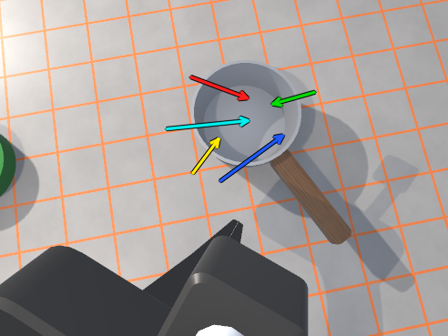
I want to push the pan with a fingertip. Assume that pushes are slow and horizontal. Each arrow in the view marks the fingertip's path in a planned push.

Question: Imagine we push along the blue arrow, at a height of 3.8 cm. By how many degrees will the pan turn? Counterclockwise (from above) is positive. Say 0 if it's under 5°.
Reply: 35
